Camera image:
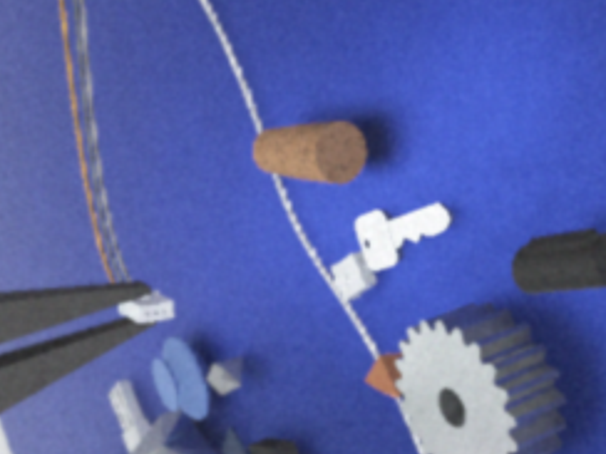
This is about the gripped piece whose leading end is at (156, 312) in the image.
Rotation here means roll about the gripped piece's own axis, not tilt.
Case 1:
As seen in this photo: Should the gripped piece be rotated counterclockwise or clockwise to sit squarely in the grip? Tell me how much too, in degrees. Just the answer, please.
Counterclockwise, 10°
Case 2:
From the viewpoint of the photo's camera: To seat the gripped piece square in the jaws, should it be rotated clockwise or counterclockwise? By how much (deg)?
Counterclockwise, 10°
